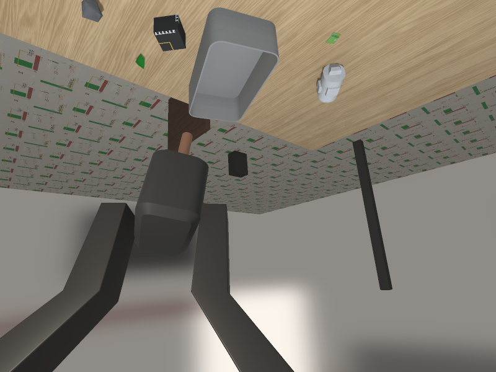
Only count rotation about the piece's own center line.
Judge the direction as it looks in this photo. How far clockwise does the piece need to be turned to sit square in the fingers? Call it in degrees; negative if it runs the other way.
-19
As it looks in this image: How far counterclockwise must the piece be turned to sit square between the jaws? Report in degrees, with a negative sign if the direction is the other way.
19
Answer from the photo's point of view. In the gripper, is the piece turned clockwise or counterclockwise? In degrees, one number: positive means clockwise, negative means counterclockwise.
19
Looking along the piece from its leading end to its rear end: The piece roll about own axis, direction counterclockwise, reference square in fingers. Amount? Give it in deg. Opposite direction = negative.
19
